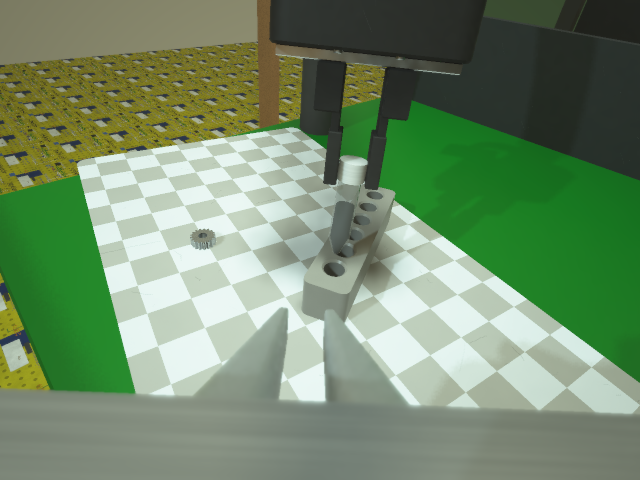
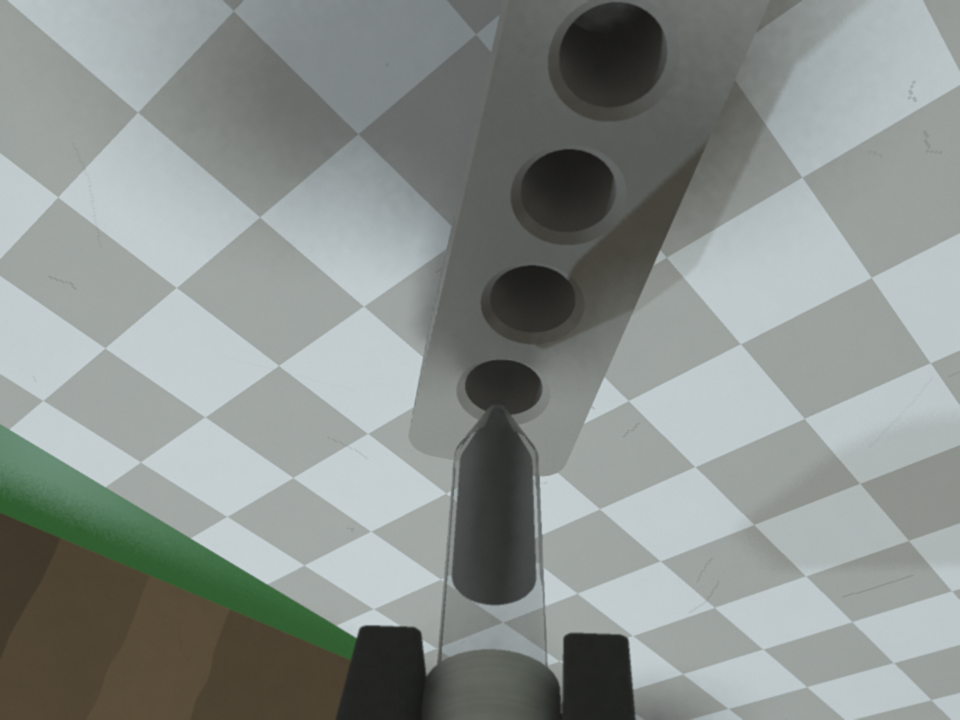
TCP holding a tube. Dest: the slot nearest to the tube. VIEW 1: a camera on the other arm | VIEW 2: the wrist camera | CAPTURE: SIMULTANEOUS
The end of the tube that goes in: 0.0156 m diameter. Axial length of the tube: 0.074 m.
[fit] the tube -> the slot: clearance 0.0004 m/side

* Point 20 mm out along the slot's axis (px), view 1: [337, 247]
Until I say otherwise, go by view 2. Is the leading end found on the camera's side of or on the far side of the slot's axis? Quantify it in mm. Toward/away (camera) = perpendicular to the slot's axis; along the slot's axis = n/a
Camera's side, 4.9 mm
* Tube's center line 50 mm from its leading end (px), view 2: [493, 626]
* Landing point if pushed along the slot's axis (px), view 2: [500, 376]
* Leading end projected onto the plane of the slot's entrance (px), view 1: [334, 263]
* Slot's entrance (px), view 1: [334, 267]
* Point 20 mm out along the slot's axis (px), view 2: [497, 466]
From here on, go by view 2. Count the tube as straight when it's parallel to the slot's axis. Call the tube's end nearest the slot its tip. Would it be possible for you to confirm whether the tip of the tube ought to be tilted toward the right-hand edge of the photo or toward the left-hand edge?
It ought to be tilted toward the right-hand edge.
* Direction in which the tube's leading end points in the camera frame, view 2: [0.03, -0.57, 0.82]
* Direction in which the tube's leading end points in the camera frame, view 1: [-0.14, 0.84, 0.52]
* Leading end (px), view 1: [335, 253]
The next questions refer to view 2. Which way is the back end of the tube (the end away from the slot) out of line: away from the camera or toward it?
Toward it
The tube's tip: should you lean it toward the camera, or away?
toward
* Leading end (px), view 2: [497, 412]
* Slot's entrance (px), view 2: [503, 393]
